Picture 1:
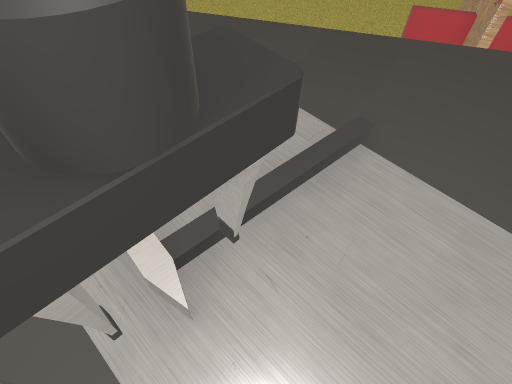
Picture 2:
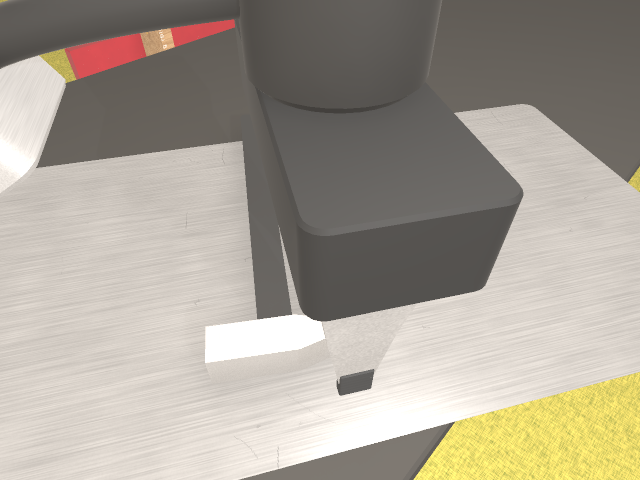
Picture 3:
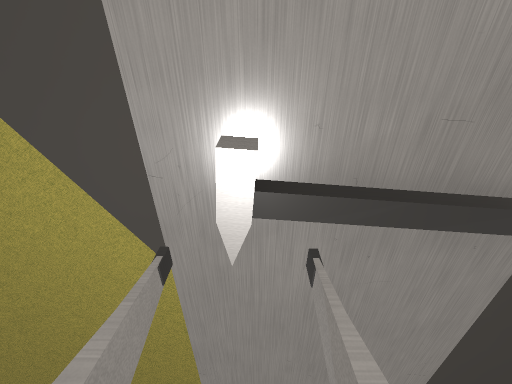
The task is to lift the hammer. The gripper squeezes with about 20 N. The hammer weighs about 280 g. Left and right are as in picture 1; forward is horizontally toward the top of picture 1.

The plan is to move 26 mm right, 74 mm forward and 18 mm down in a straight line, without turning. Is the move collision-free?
No
